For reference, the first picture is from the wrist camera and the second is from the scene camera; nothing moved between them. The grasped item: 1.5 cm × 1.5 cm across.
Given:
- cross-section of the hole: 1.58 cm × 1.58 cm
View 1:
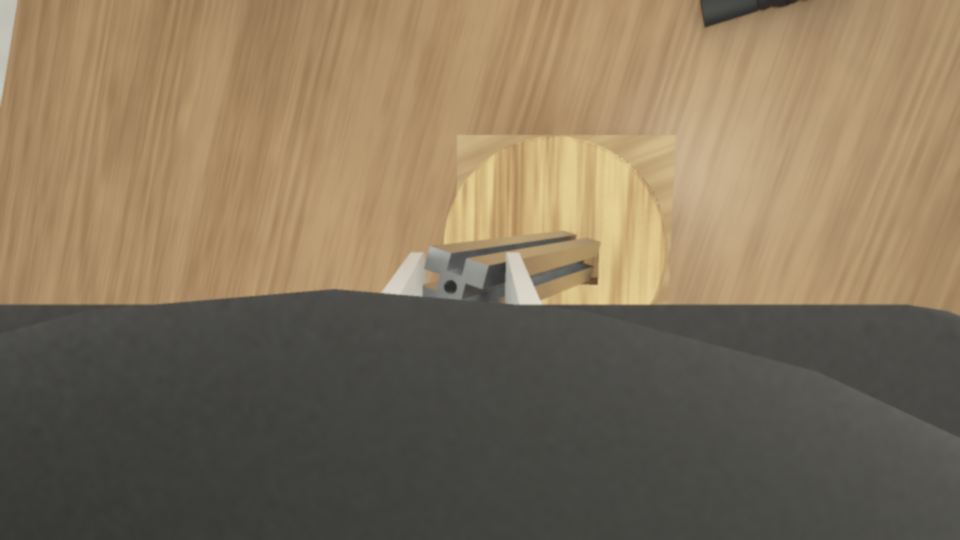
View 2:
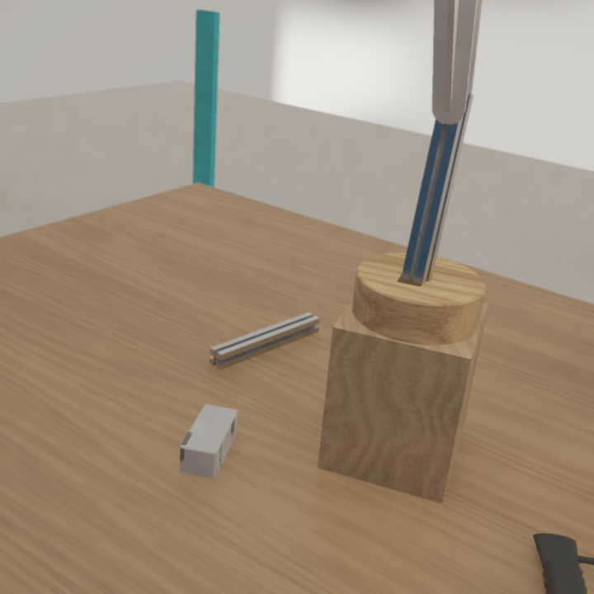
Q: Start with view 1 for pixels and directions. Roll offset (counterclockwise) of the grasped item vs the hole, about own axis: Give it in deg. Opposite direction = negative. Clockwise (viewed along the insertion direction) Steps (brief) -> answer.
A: Across its leading end, its midline runs from (571, 274) to (582, 236)
Matched to the hole, that would run from (575, 275) to (577, 235)
So it's rolled about 14° clockwise
=> -14
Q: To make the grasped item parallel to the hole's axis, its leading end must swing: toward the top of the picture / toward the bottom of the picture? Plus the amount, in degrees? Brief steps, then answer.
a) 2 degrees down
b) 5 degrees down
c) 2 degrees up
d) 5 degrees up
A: Leading end at (576, 255)
50 mm back along its center line: (538, 265)
If it were straight, that would be at (561, 272)
The difference has a component of 6.6 px toward the top of the picture
At about 3.18 px/mm, that's 6.6 / 3.18 = 2.1 mm
Its tail end leans asin(2.1 / 50) = 2° that way, so its leading end points toward the bottom of the picture
=> c
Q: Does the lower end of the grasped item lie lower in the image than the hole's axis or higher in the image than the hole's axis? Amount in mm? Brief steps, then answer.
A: Leading end at (576, 255), hole at (577, 263)
Gap along the axis ≈ 1.3 mm
Pushed straight in, it lands at (576, 255)
Its miss has a component of 8.4 px toward the top of the picture
Scale that way ≈ 2.64 px/mm
Offset = 8.4 / 2.64 = 3.2 mm
=> 3.2 mm higher
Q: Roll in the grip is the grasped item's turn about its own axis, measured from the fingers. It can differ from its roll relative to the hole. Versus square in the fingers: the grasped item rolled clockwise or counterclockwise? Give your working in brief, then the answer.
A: Across its leading end, its midline runs from (571, 274) to (582, 236)
Square in the fingers, that would run from (576, 275) to (576, 235)
So it's rolled about 16° clockwise
=> Clockwise
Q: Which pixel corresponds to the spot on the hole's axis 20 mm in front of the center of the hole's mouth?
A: (572, 270)
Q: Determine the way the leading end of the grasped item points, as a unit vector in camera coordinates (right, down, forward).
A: [0.36, -0.08, 0.93]
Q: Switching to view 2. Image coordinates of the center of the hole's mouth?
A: (411, 280)
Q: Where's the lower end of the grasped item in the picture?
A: (416, 279)
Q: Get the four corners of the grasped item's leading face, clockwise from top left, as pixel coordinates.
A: (401, 277), (410, 274), (431, 280), (421, 284)
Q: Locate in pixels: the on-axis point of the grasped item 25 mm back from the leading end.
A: (424, 242)
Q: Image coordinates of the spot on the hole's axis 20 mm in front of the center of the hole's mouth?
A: (415, 251)
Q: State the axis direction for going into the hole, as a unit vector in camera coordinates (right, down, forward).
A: [-0.08, 0.90, 0.42]
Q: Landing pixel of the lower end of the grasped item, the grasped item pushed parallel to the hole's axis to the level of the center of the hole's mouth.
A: (415, 280)
